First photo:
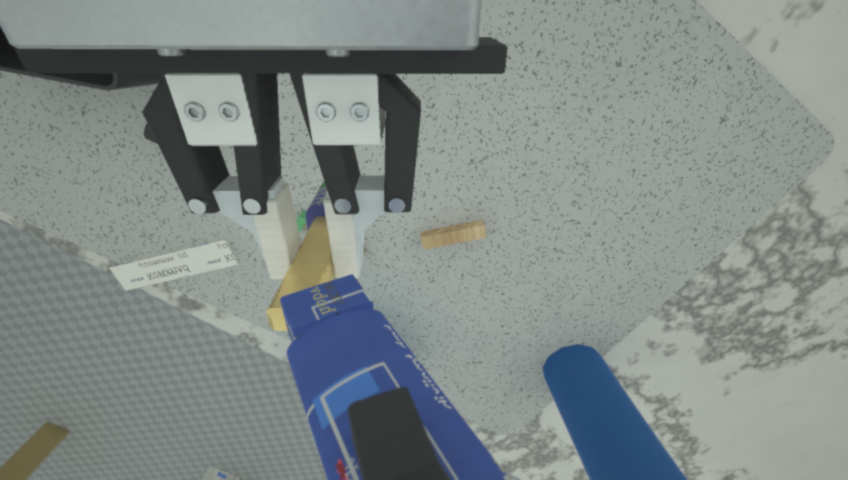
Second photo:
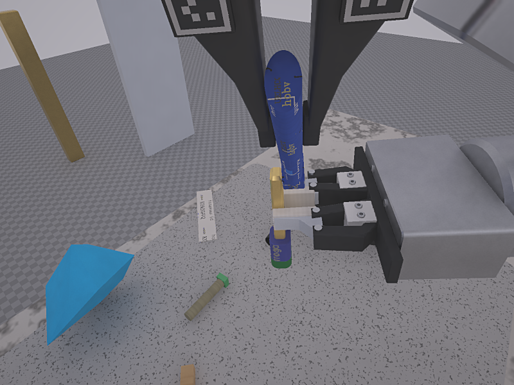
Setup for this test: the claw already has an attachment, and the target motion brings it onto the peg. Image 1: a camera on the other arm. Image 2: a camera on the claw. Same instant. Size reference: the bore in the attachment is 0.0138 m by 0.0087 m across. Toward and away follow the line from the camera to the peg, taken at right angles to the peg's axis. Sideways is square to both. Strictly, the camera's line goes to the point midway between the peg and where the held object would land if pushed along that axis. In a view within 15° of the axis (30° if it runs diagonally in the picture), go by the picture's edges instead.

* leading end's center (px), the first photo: [321, 304]
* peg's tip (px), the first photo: [290, 324]
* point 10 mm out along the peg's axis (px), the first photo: [278, 353]
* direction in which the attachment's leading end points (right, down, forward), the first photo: [-0.52, -0.47, 0.72]
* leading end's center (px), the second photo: [293, 175]
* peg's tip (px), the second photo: [276, 171]
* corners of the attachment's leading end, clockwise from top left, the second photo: [282, 162], [303, 161], [304, 188], [283, 189]
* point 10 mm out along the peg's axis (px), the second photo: [275, 157]
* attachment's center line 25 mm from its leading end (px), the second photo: [291, 155]
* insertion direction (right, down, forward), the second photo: [0.09, 0.76, 0.64]
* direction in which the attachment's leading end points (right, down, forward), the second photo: [0.15, 0.34, 0.93]
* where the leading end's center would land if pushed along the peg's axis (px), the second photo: [293, 181]
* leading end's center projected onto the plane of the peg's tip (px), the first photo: [325, 292]
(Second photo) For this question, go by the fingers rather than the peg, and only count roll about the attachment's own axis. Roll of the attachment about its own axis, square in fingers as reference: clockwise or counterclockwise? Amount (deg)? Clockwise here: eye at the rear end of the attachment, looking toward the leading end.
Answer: 1 degree counterclockwise
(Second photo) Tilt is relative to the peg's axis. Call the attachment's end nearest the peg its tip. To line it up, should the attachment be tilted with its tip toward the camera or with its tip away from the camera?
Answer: Tilt it 30° with its tip toward the camera.
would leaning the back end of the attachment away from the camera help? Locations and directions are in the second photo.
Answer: yes
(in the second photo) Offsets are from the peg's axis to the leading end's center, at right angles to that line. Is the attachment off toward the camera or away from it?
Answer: toward
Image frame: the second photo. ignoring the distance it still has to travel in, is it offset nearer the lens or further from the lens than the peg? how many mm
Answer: nearer the lens, 10.6 mm
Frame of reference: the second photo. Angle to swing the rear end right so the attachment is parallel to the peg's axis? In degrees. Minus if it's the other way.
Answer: 3
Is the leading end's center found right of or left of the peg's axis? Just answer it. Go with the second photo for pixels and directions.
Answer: right
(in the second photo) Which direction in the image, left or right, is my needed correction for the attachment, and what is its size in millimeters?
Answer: Left, 10.2 mm
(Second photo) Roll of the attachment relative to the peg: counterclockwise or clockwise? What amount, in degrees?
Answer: 0 degrees
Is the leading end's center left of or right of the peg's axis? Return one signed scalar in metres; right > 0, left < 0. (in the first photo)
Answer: 0.0052
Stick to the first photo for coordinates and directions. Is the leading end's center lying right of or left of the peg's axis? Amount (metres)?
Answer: 0.0052 m right
